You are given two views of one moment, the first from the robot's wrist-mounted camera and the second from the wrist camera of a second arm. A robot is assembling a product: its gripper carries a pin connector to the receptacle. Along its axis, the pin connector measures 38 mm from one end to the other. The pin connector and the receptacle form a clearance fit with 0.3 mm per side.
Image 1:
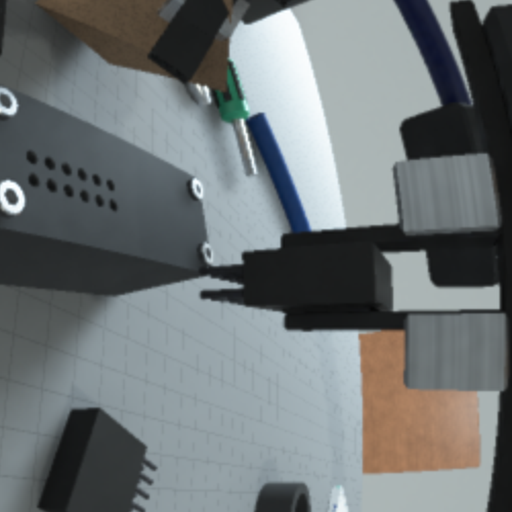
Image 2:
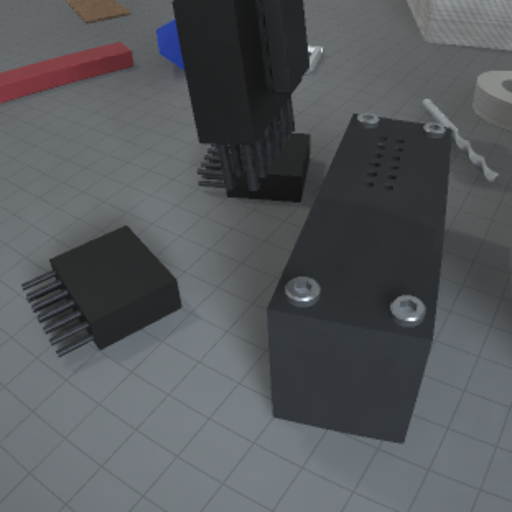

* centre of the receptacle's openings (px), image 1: (75, 182)
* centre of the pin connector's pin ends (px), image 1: (225, 288)
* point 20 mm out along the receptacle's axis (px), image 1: (153, 151)
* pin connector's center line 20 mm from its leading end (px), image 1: (305, 284)
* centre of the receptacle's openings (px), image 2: (385, 160)
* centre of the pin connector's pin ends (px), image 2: (263, 156)
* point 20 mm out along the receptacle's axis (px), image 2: (393, 93)
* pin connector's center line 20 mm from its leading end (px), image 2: (249, 68)
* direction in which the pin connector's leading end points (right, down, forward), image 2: [0.08, 0.84, 0.53]
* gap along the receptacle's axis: 1.57 cm
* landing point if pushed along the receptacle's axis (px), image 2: (264, 215)
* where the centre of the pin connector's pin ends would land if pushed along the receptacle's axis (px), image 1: (170, 299)
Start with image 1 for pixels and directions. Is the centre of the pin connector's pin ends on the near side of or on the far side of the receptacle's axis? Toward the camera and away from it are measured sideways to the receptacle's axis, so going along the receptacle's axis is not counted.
far side
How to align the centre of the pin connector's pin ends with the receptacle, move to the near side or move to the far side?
near side
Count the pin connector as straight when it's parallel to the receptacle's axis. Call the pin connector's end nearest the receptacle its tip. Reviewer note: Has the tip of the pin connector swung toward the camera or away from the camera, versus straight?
The tip has swung 2° away from the camera.
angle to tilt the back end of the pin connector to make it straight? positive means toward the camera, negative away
-2°
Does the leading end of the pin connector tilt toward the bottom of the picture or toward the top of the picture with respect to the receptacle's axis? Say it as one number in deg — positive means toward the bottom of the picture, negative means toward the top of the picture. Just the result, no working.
-7
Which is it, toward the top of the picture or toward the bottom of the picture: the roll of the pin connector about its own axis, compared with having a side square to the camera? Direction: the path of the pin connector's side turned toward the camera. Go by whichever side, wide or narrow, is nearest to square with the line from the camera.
up
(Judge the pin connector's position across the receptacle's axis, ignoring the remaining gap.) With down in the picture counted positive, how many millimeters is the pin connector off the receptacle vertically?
32.3 mm
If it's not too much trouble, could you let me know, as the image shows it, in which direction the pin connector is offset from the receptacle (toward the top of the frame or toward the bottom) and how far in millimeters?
Toward the bottom of the frame, 32.3 mm
